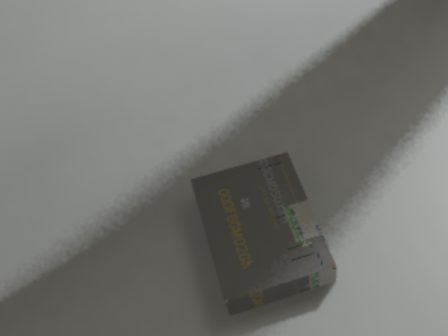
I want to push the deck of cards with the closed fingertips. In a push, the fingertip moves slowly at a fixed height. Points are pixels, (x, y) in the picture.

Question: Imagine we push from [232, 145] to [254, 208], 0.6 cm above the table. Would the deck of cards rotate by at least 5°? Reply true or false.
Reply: false

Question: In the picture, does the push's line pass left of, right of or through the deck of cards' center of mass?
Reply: Through it

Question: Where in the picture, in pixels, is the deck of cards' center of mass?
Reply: [260, 228]
